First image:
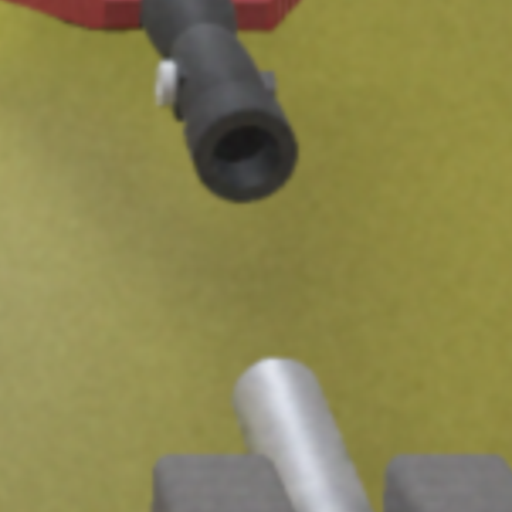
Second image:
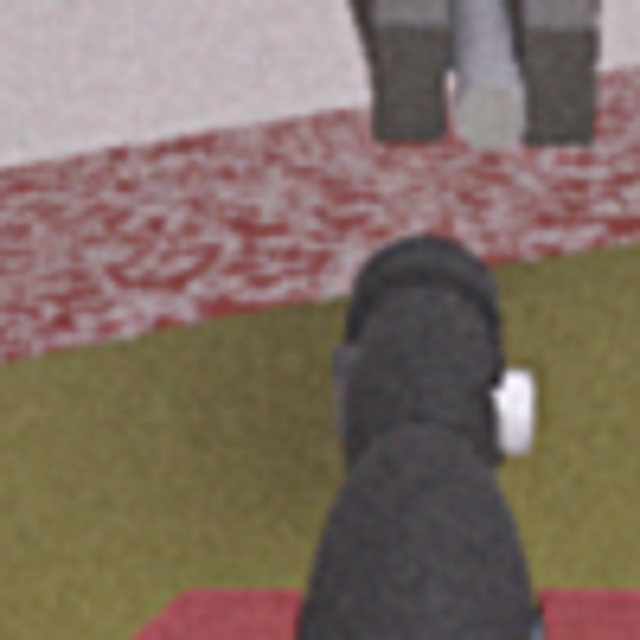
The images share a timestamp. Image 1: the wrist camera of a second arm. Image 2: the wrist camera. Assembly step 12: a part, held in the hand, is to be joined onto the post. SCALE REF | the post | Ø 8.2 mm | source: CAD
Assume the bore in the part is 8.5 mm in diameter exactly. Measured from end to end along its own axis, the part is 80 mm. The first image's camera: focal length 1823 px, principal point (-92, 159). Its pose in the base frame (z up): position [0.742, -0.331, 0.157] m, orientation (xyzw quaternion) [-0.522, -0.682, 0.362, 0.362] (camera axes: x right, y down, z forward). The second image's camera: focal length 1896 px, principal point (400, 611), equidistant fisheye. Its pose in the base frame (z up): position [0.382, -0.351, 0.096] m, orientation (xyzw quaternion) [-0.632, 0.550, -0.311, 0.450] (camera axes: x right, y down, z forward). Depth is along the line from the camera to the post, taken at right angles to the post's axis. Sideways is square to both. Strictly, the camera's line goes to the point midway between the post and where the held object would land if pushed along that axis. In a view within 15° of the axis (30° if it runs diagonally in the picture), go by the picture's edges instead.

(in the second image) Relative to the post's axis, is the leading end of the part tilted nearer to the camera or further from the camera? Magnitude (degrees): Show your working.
If it were straight, the part would be seen about 21° from end-on
It's seen about 19° from end-on
Its tail end leans 21 - 19 = 2° nearer to the camera, so its leading end points further from the camera
Answer: Further, 2 deg
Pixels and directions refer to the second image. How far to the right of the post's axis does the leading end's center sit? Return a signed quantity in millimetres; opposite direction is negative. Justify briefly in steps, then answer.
Leading end at (424, 305), post at (490, 117)
Gap along the axis ≈ 60.4 mm
Pushed straight on, it lands at (424, 117)
Its miss has a component of 65.8 px to the left
Scale that way ≈ 8.69 px/mm
Offset = 65.8 / 8.69 = 7.6 mm
Answer: -7.6
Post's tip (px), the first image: (276, 397)
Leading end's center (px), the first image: (246, 156)
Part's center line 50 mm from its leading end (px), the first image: (191, 22)
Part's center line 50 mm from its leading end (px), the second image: (419, 575)
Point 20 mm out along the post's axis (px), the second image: (496, 168)
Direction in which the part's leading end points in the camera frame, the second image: [0.02, -0.48, 0.88]
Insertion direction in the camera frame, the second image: [0.01, -0.51, 0.86]
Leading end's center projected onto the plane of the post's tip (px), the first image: (357, 398)
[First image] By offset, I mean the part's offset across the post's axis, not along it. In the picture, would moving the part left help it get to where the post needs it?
Yes
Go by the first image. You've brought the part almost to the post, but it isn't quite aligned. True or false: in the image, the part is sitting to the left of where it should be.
False
